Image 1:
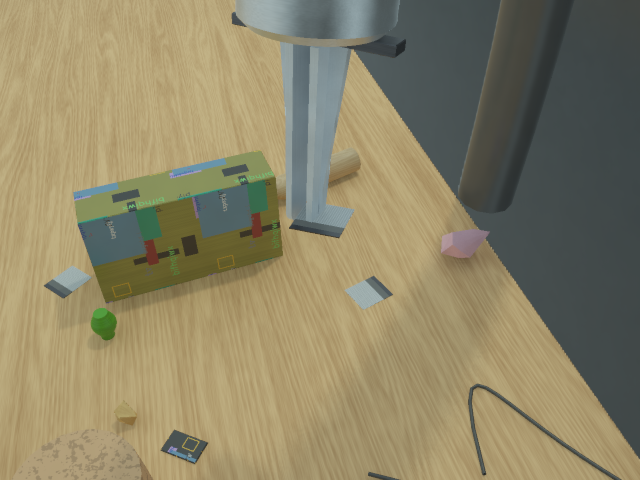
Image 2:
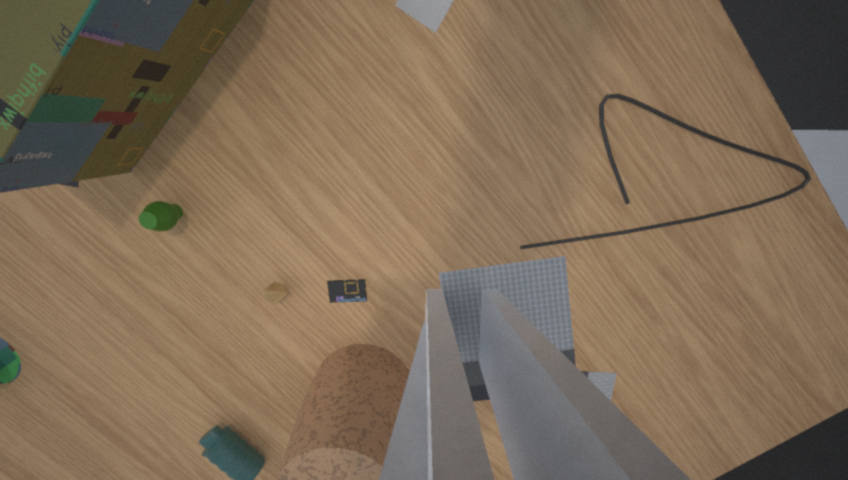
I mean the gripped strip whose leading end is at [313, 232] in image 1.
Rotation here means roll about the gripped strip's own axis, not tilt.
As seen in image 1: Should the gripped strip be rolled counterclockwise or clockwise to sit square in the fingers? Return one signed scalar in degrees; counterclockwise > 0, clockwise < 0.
-2

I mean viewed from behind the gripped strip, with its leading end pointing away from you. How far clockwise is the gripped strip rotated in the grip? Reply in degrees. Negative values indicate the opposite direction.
2
